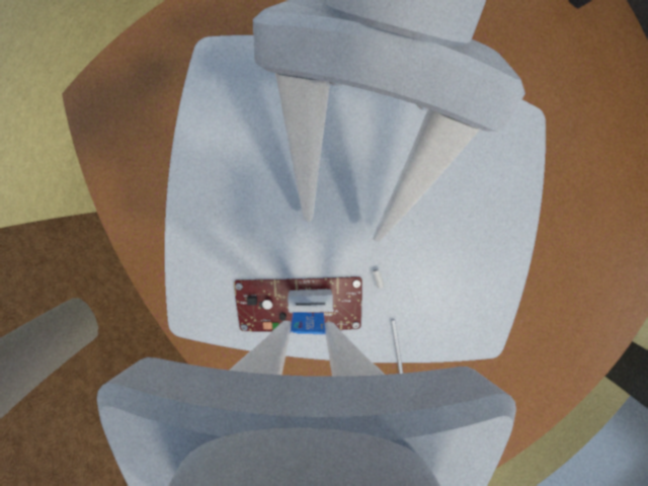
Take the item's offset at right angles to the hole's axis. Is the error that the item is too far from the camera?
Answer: Yes
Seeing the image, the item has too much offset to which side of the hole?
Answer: The left
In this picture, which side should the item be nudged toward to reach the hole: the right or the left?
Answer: It should be nudged toward the right.
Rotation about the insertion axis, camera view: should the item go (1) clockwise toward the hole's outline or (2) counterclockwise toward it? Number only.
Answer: 2
